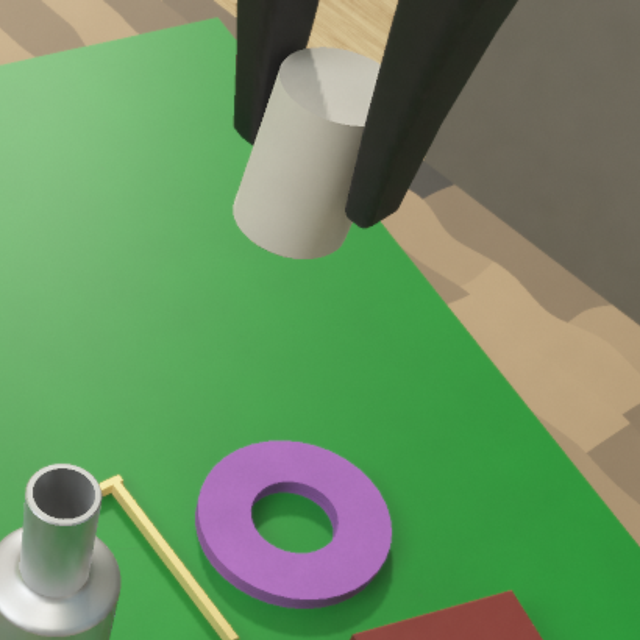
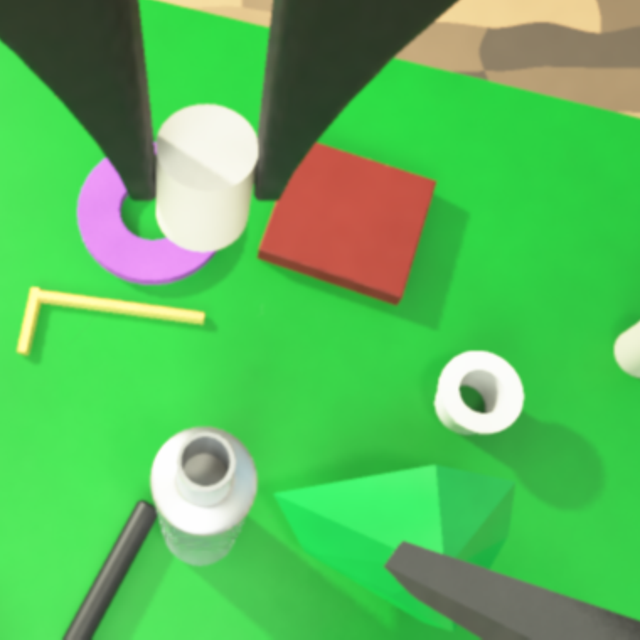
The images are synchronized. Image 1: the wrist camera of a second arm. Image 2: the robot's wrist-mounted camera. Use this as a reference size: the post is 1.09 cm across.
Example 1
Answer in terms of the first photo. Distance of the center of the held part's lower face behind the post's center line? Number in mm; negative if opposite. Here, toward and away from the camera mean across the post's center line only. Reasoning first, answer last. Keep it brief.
Leading end at [289, 221], post at [63, 493]
Gap along the axis ≈ 29.8 mm
Pushed straight on, it lands at [242, 376]
Its miss has a component of 150.6 px away from the viewer
Scale that way ≈ 5.31 px/mm
Offset = 150.6 / 5.31 = 28.4 mm
Answer: 28.4
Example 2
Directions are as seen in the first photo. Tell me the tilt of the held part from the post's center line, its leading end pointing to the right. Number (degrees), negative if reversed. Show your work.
Leading end at [289, 221]
10 mm back along its center line: [315, 155]
If it were straight, that would be at [308, 156]
The difference has a component of 6.3 px to the right
At about 8.26 px/mm, that's 6.3 / 8.26 = 0.8 mm
Its tail end leans asin(0.8 / 10) = 5° that way, so its leading end points to the left
Answer: -5
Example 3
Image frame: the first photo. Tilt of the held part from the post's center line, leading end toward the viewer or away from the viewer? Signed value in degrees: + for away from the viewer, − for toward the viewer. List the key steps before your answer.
If it were straight, the held part would be seen about 51° from end-on
It's seen about 54° from end-on
Its tail end leans 54 - 51 = 3° away from the viewer, so its leading end points toward the viewer
Answer: -3
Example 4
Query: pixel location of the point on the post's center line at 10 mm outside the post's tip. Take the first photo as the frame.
[69, 449]
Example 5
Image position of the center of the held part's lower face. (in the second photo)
[202, 211]
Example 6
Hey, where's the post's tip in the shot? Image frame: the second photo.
[205, 461]
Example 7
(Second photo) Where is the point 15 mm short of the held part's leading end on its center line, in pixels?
[205, 163]
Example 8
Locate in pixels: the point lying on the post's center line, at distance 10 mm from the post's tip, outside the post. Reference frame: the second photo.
[206, 451]
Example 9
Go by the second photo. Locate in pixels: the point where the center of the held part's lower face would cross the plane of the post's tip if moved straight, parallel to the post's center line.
[200, 274]
